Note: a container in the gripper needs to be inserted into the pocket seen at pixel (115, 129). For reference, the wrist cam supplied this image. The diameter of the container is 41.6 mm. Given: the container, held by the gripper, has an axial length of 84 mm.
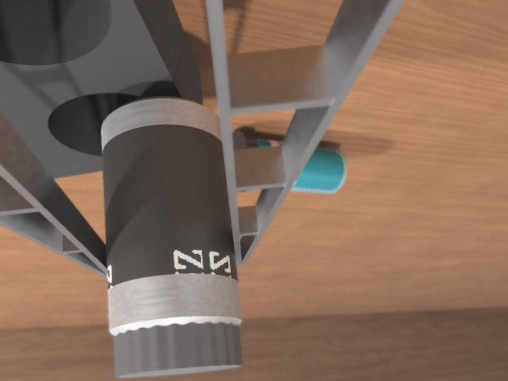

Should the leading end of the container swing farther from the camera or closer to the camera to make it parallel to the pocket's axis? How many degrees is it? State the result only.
1° closer
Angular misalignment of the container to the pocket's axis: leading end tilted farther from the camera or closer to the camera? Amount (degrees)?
1° farther
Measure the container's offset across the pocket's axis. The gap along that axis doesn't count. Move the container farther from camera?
Yes
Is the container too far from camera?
No
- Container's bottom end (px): (162, 127)
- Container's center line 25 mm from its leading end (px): (167, 194)
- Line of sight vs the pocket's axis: 61°
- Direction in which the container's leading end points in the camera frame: [-0.09, -0.97, 0.21]
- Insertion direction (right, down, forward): [-0.09, -0.98, 0.19]
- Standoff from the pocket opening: 8.4 mm
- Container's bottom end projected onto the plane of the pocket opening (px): (161, 105)
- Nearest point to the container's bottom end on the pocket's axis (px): (116, 149)
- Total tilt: 1°
